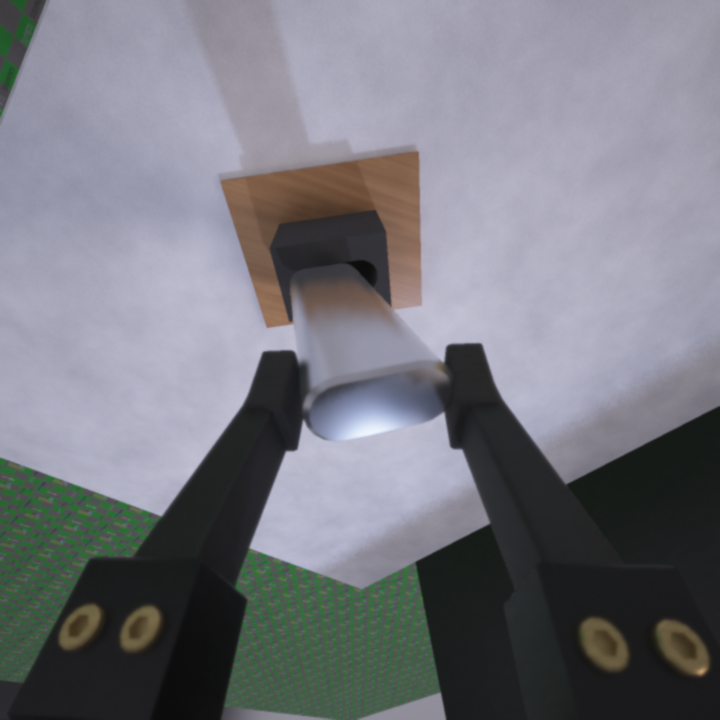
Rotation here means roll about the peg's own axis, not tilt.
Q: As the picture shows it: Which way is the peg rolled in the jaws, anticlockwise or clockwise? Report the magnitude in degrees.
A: Anticlockwise, 2 deg

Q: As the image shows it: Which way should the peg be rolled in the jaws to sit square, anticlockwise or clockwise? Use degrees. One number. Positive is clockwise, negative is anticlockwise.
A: 2

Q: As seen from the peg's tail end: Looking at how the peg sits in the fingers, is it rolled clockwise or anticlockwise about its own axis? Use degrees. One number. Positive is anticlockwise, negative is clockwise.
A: 2
